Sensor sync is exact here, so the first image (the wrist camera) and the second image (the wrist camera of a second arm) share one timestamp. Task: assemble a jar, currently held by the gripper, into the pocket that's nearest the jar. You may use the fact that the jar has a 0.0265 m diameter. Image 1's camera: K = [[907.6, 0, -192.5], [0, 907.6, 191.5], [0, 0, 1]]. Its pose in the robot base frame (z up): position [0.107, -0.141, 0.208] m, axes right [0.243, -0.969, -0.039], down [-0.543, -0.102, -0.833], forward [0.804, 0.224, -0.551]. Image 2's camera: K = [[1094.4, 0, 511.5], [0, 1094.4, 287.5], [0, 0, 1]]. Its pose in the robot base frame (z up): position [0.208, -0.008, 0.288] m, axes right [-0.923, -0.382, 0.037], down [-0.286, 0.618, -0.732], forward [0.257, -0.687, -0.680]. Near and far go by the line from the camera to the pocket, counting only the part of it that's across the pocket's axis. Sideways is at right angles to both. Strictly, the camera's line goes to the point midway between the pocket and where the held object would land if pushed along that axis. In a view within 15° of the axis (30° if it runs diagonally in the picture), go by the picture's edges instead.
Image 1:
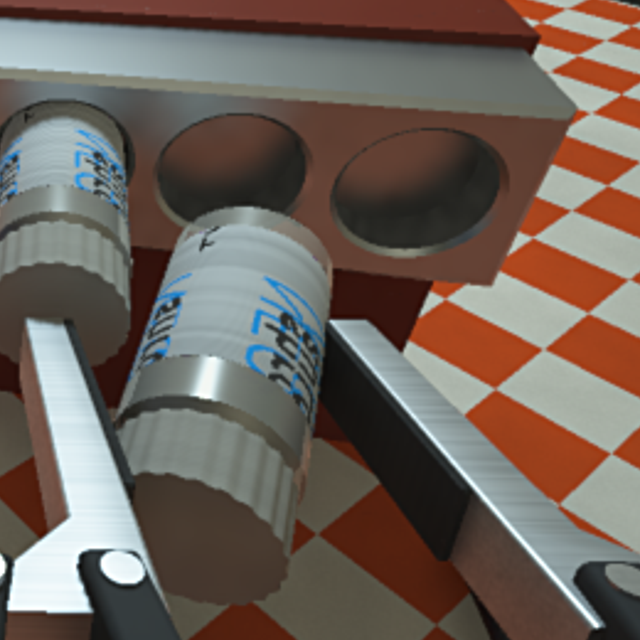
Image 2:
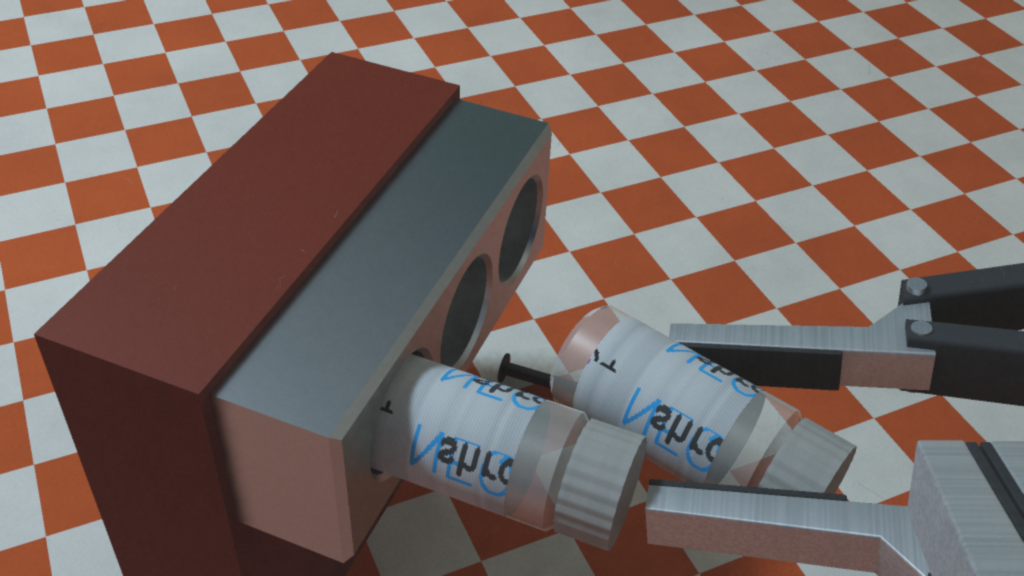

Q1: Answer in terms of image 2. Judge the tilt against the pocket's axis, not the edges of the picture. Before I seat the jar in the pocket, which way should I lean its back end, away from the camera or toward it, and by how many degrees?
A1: Away from the camera, by 9 degrees.

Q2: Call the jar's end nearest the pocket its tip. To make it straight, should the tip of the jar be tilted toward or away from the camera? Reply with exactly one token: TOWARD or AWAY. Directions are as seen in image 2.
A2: TOWARD

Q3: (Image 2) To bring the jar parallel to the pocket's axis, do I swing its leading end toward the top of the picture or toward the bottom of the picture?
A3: Down

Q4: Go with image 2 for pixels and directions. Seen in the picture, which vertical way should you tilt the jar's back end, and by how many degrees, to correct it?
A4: Up, 12°
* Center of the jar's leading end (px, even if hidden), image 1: (251, 261)
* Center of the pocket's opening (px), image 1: (231, 178)
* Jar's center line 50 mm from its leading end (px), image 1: (204, 457)
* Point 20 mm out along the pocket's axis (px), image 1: (244, 233)
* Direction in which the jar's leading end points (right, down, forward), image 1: [0.48, -0.52, 0.70]
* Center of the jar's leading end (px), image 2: (578, 350)
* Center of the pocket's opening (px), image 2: (467, 314)
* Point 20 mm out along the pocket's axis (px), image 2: (543, 339)
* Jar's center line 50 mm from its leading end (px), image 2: (764, 459)
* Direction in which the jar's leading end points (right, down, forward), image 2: [-0.79, -0.46, 0.40]
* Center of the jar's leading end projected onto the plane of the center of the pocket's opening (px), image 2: (467, 315)
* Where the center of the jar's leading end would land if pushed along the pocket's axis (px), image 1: (231, 178)
